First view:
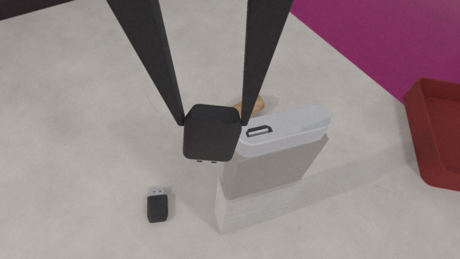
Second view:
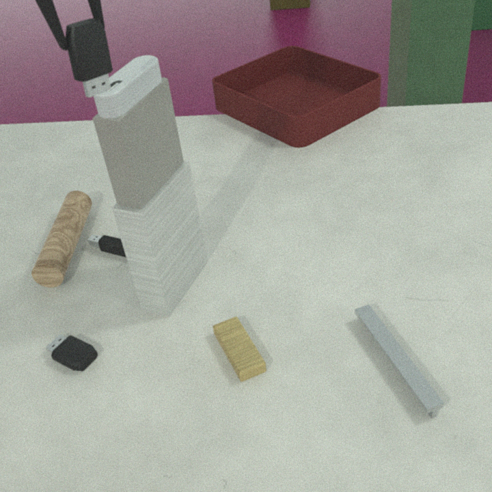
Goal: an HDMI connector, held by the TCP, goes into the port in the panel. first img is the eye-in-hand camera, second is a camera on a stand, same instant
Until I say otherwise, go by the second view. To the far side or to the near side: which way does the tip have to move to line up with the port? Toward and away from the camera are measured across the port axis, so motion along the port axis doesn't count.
Far side
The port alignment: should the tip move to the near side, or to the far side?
Far side
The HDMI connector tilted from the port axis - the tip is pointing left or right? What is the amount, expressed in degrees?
Left, 3°
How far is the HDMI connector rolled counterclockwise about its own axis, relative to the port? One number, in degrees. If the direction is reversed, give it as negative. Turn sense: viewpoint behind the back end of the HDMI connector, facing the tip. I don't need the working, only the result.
-18
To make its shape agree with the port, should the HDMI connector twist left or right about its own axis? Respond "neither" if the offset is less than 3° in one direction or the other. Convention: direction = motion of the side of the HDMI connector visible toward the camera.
Right
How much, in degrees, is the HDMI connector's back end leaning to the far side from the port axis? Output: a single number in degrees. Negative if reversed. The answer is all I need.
4
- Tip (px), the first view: (206, 161)
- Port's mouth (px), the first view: (258, 130)
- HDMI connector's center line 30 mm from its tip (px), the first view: (213, 121)
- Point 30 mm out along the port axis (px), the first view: (269, 94)
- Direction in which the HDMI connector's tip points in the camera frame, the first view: [-0.16, 0.57, 0.81]
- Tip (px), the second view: (97, 92)
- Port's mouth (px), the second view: (112, 85)
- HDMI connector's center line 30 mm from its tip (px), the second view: (84, 32)
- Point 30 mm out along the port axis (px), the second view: (99, 33)
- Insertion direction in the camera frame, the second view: [0.10, 0.77, 0.63]
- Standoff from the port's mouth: 13.0 mm
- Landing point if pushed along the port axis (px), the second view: (103, 115)
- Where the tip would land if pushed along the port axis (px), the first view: (205, 174)
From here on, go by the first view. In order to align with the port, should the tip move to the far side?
Yes
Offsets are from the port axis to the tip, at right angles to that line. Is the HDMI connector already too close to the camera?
Yes
